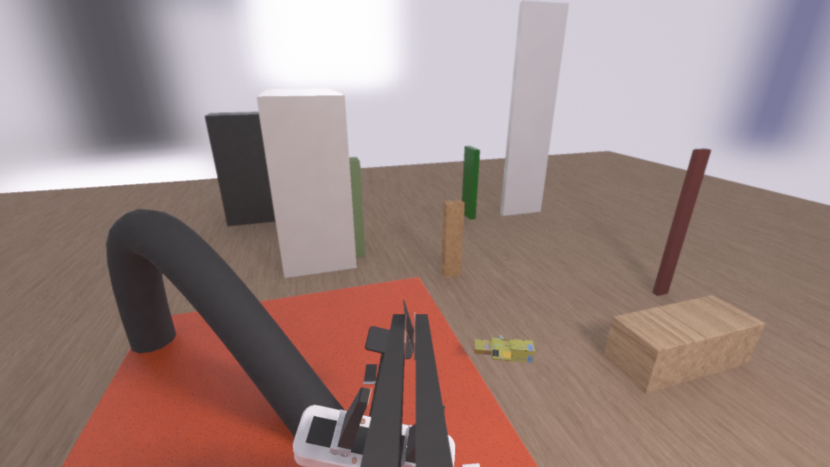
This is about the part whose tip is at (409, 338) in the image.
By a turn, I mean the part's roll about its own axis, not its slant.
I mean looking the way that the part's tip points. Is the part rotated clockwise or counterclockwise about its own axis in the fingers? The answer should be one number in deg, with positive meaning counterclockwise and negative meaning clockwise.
18
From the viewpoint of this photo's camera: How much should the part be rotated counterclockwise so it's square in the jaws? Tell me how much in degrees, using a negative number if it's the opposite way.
-18
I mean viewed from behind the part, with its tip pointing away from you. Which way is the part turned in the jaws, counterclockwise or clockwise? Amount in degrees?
18° counterclockwise
